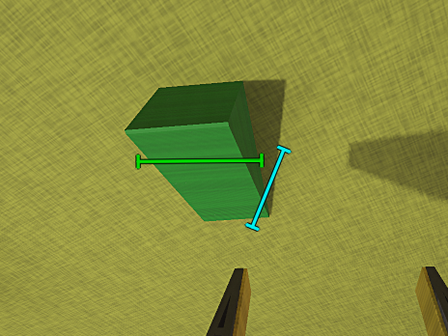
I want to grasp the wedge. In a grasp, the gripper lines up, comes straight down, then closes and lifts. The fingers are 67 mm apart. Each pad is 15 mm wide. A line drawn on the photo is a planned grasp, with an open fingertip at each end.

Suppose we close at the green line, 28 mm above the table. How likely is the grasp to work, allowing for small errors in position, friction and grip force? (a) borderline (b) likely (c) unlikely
b
